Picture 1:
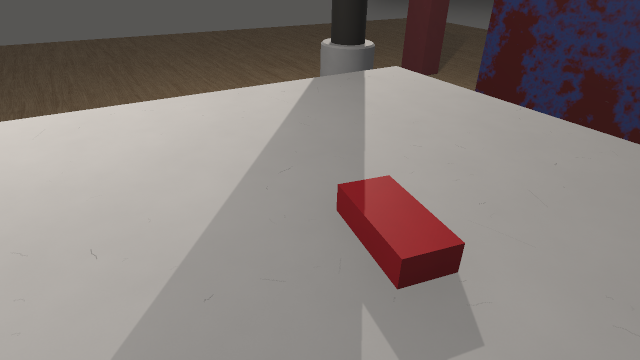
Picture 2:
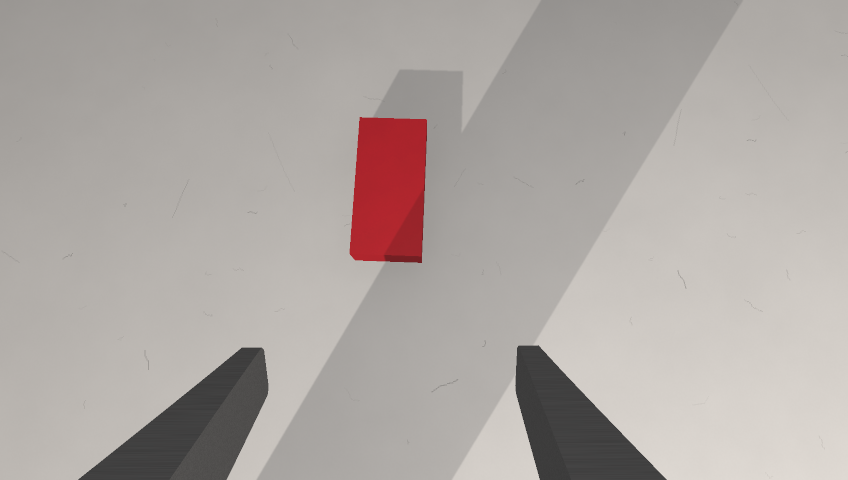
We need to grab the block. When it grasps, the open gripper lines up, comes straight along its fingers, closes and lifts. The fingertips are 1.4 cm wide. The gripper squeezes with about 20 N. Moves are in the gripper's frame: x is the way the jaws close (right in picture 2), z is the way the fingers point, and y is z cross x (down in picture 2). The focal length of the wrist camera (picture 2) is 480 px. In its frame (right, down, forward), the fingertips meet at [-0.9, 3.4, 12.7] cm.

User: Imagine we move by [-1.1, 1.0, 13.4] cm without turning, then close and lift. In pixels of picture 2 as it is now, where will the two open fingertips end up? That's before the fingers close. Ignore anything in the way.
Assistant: [326, 246] and [449, 245]

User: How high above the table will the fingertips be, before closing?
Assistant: 1.0 cm

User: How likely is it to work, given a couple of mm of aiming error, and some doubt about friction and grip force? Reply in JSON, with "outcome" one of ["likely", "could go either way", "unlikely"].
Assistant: {"outcome": "likely"}

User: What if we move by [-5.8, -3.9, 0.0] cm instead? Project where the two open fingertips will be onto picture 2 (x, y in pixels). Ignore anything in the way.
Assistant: [7, 228] and [279, 225]

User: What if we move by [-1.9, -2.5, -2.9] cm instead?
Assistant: [104, 338] and [448, 335]

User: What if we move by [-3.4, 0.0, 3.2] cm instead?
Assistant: [195, 316] and [395, 314]
